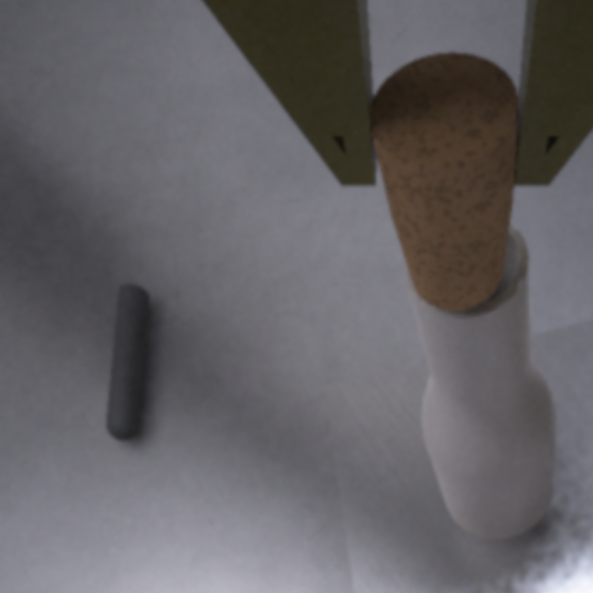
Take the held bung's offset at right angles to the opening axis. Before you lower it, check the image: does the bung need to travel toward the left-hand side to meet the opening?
No

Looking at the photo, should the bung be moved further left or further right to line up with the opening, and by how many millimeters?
Further right, 1.6 mm

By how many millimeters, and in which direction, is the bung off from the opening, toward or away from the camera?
5.8 mm toward the camera

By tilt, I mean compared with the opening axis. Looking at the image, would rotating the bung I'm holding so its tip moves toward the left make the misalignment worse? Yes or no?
Yes

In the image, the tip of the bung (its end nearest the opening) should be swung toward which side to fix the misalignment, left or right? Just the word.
right

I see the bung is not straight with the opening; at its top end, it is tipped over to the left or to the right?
It is tipped to the right.

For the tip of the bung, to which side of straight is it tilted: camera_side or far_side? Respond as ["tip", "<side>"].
["tip", "camera_side"]
